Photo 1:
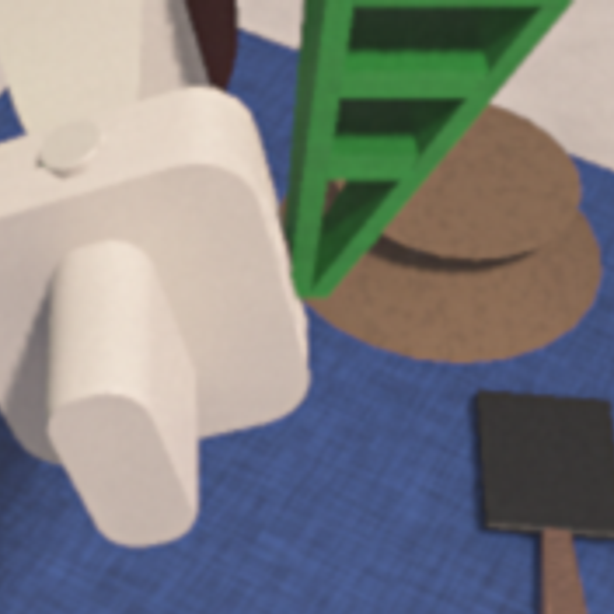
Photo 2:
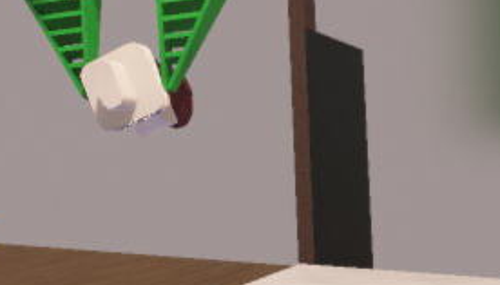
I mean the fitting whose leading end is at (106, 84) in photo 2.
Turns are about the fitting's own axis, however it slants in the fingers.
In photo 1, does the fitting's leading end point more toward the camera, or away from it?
Toward
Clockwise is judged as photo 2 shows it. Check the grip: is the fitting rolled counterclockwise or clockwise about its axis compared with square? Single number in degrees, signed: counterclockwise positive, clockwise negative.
19
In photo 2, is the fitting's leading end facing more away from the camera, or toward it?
Toward
